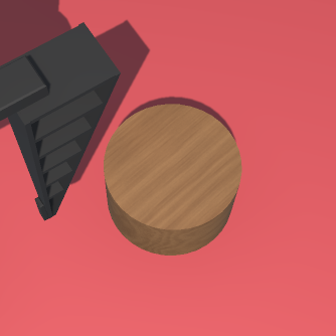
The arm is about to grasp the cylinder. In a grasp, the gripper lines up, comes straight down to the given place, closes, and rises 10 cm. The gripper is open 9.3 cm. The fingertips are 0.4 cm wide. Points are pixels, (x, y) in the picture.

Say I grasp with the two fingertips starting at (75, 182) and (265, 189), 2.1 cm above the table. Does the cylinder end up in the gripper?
Yes
